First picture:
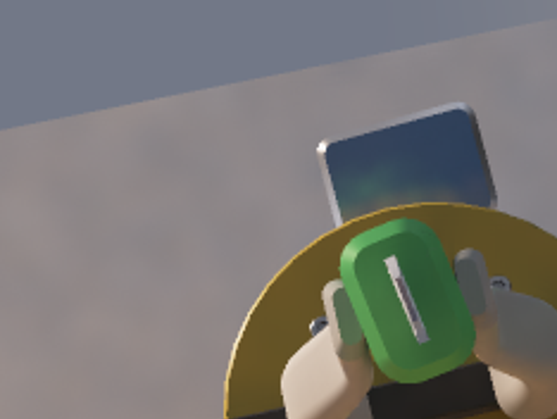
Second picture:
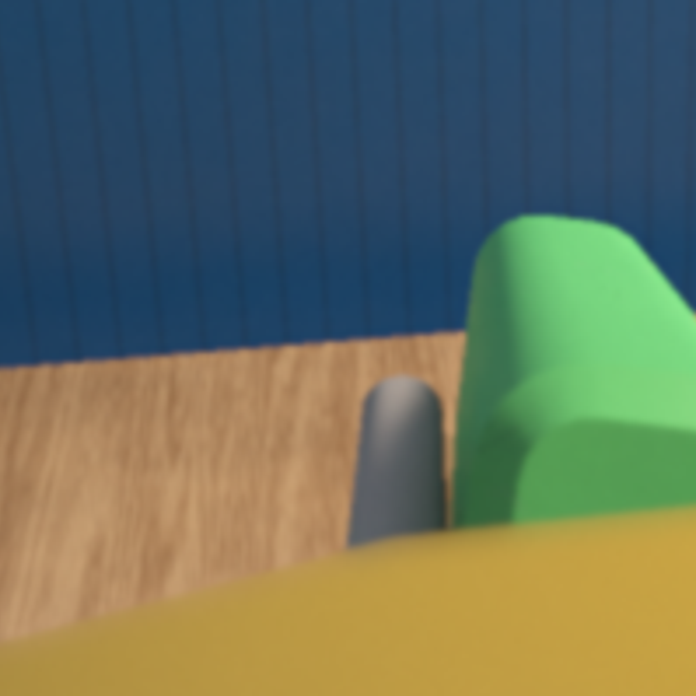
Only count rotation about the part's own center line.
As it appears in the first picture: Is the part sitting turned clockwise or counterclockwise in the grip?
counterclockwise

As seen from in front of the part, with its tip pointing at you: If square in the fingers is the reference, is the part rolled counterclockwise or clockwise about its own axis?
counterclockwise

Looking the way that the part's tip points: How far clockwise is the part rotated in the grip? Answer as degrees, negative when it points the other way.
9
